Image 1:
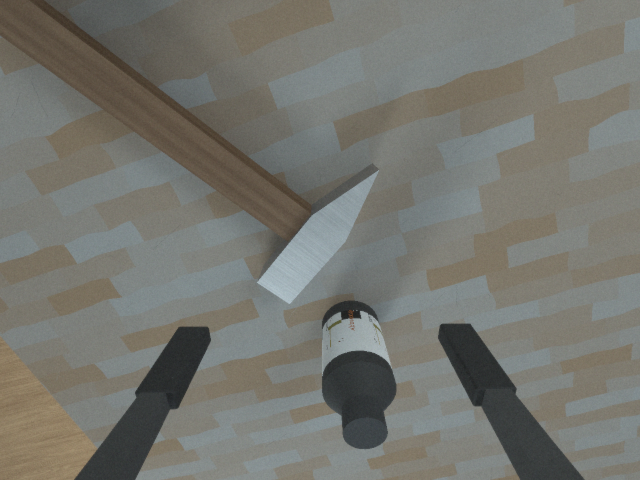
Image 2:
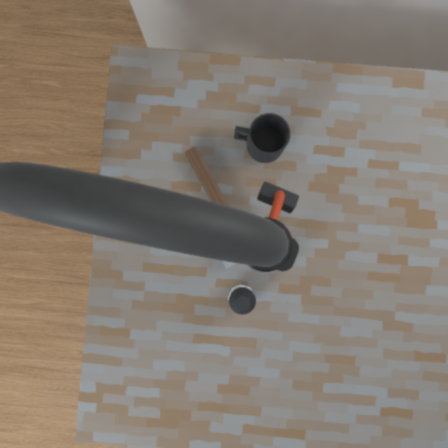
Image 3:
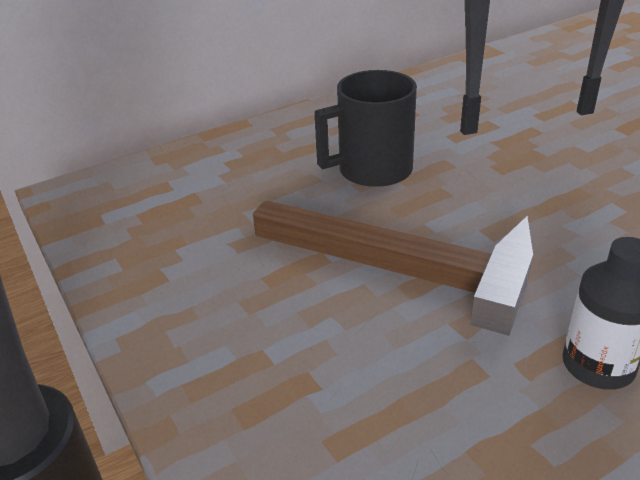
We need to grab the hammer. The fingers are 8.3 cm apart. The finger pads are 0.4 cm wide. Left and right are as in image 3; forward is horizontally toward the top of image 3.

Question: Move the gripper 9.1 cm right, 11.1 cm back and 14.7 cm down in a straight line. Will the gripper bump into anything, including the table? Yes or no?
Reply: Yes
